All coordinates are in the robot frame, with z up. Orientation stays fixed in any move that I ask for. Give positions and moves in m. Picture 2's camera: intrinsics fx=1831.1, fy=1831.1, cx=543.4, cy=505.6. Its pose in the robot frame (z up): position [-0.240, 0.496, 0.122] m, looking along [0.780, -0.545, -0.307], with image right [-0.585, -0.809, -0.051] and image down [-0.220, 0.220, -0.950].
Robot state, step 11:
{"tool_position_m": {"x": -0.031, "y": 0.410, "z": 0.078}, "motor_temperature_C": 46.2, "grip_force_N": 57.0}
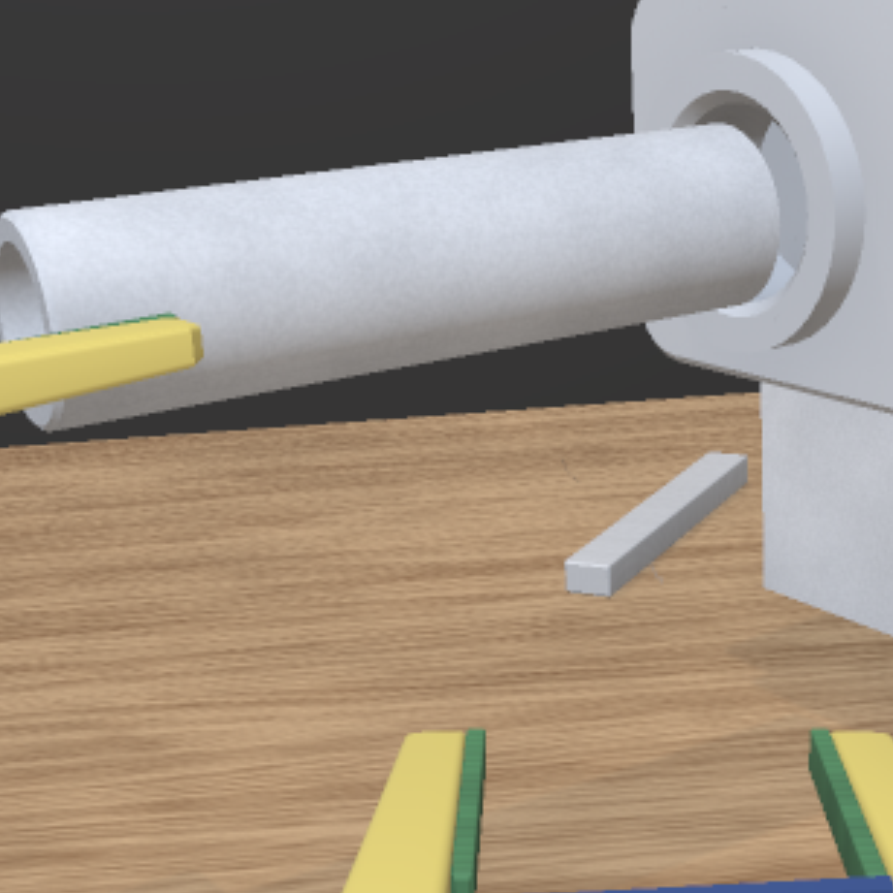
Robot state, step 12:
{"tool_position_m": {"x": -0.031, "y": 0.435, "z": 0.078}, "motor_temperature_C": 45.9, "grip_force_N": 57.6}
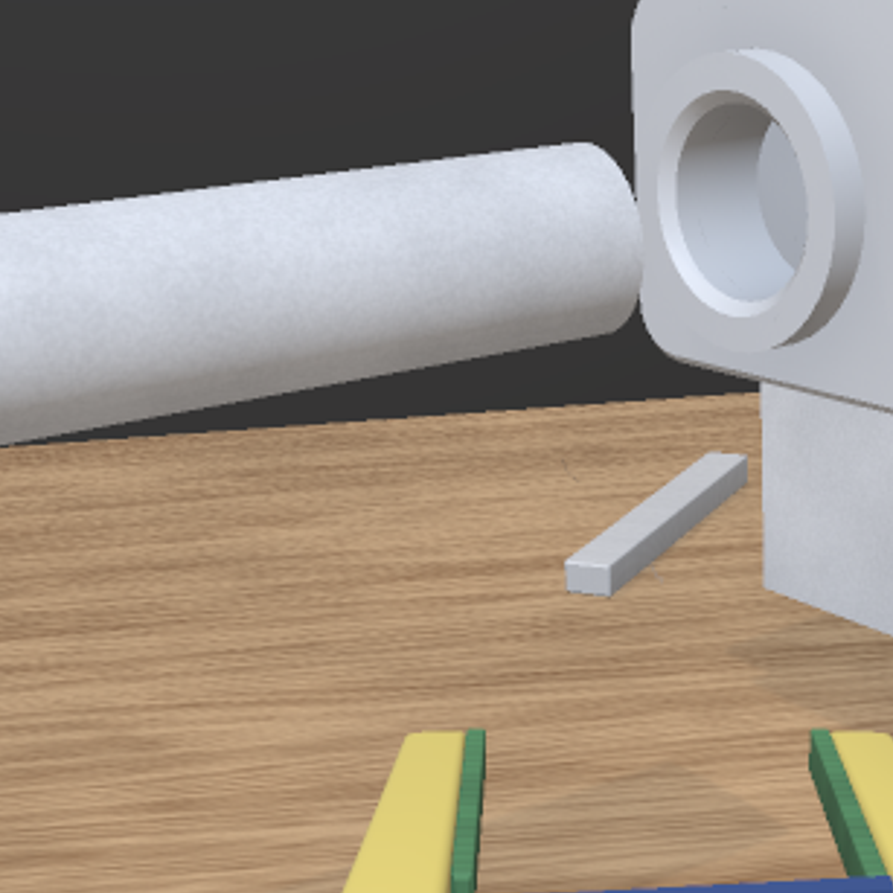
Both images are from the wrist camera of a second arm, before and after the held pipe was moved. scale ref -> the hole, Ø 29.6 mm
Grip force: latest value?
57.6 N
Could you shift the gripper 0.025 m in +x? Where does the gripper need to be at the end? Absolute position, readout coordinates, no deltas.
{"x": -0.006, "y": 0.435, "z": 0.078}
